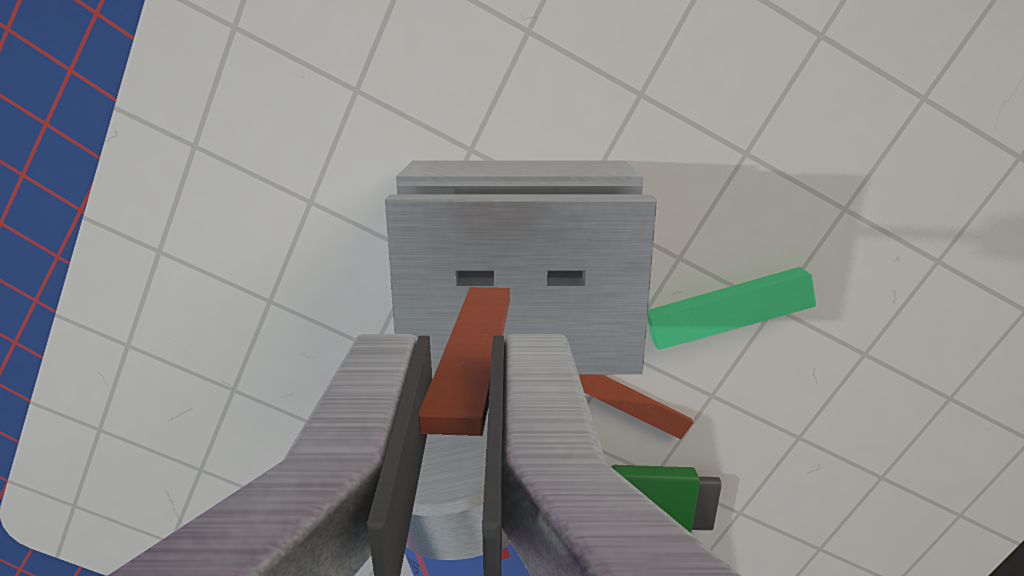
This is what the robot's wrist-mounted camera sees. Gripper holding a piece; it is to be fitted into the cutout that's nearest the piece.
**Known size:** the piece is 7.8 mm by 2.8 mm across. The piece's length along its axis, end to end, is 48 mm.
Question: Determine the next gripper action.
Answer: Swing the piece's tail end 4° right, pivoting on its tip. Shift the piece 3.6 mm left and 5.3 mm away from the camera. Then push it straight in.

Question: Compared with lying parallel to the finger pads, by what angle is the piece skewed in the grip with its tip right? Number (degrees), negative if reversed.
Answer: 4

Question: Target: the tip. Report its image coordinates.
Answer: [490, 293]

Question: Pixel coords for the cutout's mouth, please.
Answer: [474, 278]

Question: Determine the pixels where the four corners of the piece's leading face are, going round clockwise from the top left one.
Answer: [469, 286], [510, 287], [510, 301], [470, 300]

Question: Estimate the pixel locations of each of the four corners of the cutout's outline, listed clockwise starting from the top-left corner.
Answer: [455, 270], [494, 270], [494, 286], [456, 286]

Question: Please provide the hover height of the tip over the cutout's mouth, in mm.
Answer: 23.0 mm

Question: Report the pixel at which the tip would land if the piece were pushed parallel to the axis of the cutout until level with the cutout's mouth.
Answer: [493, 258]
